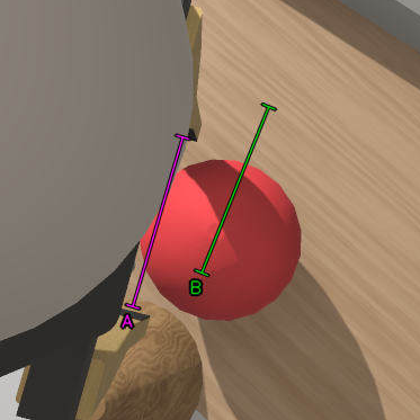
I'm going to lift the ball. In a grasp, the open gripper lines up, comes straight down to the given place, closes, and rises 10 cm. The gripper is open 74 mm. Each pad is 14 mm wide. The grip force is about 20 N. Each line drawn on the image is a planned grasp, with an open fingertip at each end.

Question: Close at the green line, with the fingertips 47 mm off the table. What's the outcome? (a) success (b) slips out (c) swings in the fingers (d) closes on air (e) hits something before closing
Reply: e
